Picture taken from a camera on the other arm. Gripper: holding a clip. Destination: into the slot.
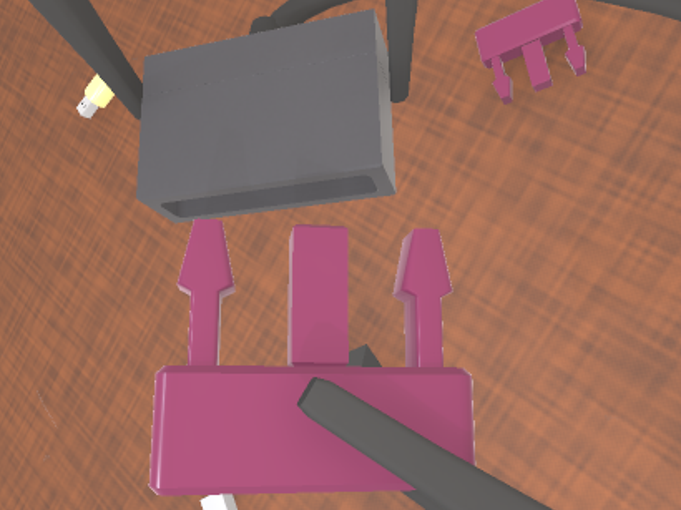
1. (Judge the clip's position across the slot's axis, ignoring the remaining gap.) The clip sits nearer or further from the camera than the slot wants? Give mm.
Nearer, 17.7 mm.
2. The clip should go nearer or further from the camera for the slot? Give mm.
Further, 17.7 mm.
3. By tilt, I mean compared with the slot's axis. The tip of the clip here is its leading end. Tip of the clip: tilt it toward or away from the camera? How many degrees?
Away, 4°
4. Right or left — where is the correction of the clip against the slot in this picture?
Left
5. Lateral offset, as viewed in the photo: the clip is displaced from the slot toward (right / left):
Right
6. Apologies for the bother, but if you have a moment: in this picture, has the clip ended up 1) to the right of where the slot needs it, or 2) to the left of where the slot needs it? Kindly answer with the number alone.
1
